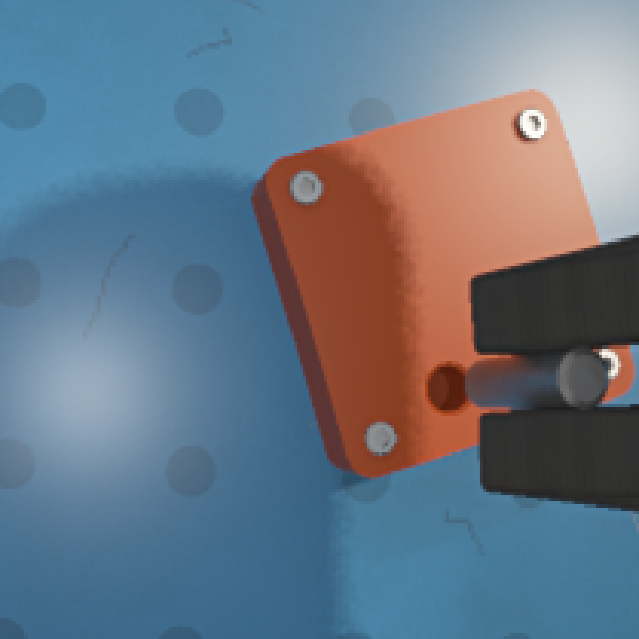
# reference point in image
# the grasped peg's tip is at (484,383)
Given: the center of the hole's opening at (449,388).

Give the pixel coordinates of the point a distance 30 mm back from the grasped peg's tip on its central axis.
(581,378)

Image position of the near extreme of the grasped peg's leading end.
(467,384)

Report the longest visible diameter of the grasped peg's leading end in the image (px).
38 px

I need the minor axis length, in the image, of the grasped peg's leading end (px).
34 px

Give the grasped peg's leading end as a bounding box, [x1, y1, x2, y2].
[467, 364, 501, 402]

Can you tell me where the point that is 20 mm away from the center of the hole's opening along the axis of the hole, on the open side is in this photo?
(495,388)

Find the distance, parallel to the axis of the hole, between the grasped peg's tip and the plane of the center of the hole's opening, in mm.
20.6 mm

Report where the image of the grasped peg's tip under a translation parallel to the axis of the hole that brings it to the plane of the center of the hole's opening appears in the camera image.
(438,384)

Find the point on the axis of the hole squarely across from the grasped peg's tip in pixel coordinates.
(497,388)

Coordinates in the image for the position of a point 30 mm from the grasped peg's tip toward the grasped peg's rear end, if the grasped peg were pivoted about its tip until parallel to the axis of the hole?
(577,382)

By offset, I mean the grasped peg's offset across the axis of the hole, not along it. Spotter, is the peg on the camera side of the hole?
Yes

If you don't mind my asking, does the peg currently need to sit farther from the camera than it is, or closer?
farther
